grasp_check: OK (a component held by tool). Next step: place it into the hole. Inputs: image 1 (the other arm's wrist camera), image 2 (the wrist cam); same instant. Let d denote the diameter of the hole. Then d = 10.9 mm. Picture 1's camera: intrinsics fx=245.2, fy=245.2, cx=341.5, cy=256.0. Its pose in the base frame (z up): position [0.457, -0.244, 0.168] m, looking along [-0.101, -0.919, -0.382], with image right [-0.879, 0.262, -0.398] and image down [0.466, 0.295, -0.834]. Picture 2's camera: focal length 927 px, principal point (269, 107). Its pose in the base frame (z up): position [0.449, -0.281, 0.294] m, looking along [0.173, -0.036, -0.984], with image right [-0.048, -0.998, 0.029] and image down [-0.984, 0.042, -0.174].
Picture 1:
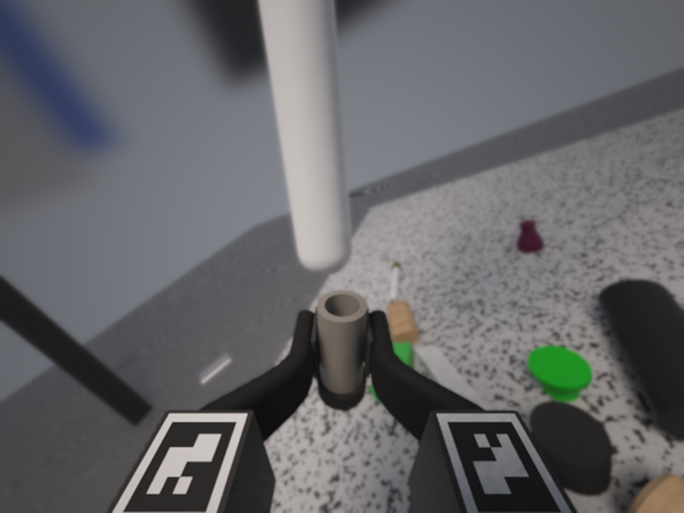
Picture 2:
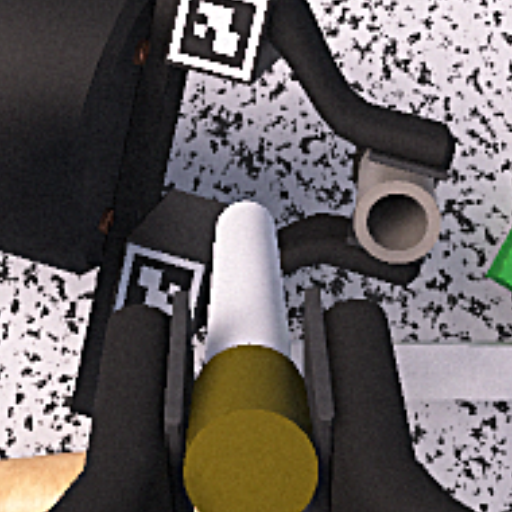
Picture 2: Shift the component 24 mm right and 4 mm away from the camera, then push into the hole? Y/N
No. Swing the component's back end 8° left and 5° away from the camera, pivoting on its tip. Then make that move, and slide it straight in.
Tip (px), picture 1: (328, 273)
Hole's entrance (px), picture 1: (342, 304)
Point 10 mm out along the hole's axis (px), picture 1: (342, 277)
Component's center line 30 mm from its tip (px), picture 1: (303, 54)
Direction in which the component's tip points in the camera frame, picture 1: [0.09, 0.94, 0.34]
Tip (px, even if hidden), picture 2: (245, 222)
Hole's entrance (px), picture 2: (397, 222)
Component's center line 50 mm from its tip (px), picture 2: (248, 364)
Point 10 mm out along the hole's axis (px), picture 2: (397, 242)
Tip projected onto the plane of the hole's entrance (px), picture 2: (267, 173)
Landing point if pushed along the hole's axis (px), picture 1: (330, 377)

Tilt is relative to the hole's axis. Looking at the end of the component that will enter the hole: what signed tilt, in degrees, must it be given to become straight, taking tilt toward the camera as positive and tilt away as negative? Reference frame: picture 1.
-8°
